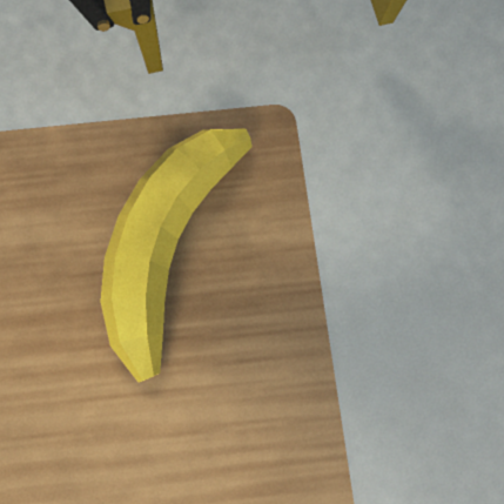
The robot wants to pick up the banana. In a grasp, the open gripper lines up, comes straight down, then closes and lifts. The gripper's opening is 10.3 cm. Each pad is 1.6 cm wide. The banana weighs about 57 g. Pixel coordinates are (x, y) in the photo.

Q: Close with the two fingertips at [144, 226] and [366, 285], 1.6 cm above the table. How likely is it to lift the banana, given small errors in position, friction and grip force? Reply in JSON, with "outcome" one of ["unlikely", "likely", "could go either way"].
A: {"outcome": "unlikely"}
